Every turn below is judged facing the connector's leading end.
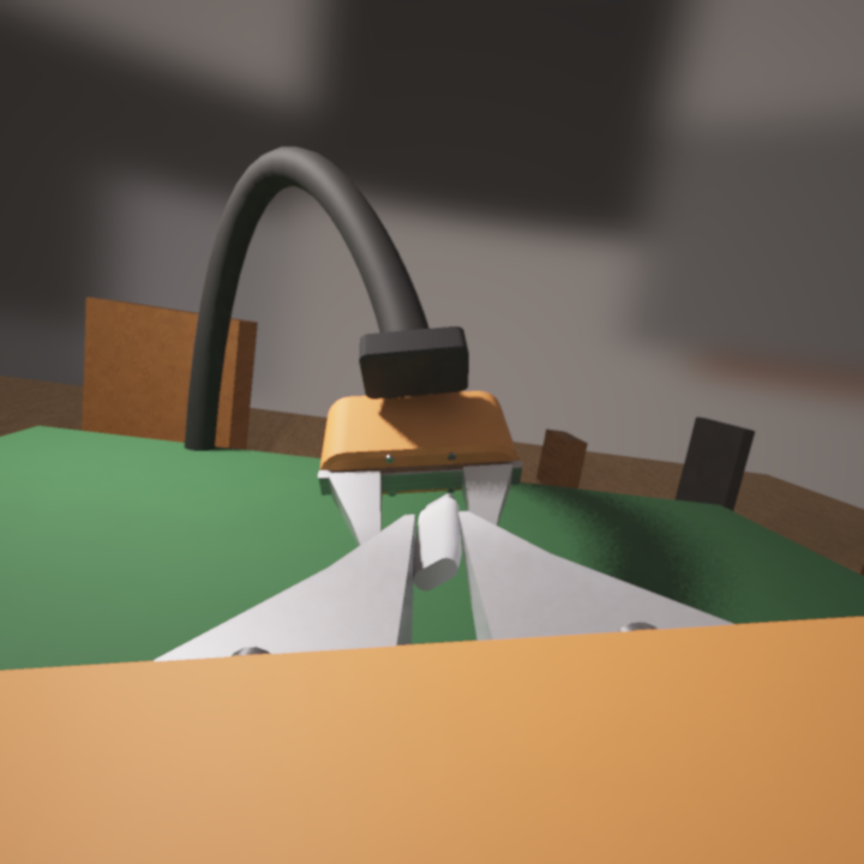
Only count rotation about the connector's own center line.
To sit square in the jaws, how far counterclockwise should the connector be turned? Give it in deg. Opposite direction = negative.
28
